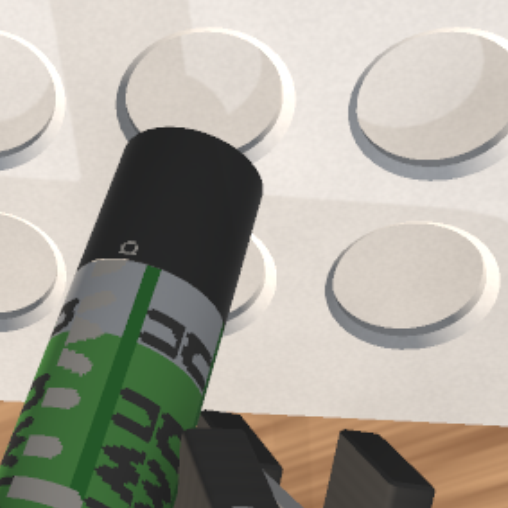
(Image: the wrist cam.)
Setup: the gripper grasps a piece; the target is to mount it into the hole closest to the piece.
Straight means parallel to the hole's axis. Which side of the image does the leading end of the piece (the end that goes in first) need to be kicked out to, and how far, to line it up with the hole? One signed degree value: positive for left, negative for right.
21.5°
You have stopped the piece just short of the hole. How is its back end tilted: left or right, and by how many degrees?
Left, 21.5°
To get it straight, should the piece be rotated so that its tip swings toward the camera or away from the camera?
Away from the camera
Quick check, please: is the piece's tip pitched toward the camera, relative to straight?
Yes
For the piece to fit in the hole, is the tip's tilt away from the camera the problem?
No
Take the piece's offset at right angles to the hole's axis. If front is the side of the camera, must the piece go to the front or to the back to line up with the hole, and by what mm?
To the front, 6 mm.
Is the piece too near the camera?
No
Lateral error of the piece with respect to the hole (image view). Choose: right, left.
Left
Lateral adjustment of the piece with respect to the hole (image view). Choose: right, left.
Right
